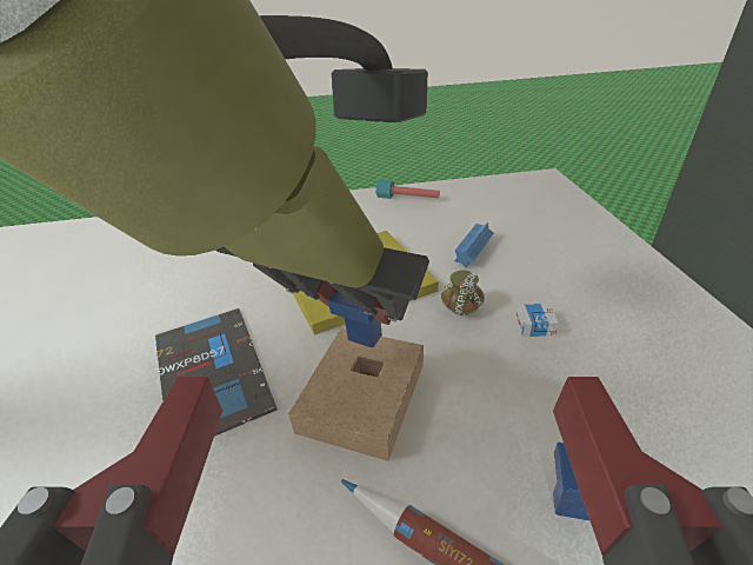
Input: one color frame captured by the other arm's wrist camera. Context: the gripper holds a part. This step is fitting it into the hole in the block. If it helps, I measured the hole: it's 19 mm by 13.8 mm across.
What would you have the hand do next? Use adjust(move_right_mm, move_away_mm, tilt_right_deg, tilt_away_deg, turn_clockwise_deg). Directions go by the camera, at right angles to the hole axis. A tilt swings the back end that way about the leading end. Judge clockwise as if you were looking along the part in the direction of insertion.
adjust(0.0, 0.0, 2, 0, -8)

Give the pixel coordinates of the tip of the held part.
[365, 337]

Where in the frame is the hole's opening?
[368, 365]

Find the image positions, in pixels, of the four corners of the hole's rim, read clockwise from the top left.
[358, 355], [384, 361], [377, 376], [351, 370]

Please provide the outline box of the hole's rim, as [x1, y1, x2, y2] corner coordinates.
[351, 355, 384, 376]

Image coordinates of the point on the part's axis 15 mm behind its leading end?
[362, 319]

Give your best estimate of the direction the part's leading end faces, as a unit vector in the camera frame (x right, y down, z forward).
[0.07, 0.78, 0.62]

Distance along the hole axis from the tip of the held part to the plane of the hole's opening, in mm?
27.0 mm

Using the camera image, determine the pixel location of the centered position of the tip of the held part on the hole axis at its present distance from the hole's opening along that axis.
[365, 337]

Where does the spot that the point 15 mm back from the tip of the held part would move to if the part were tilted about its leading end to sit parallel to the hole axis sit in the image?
[363, 319]

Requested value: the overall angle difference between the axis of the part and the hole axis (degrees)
1.9
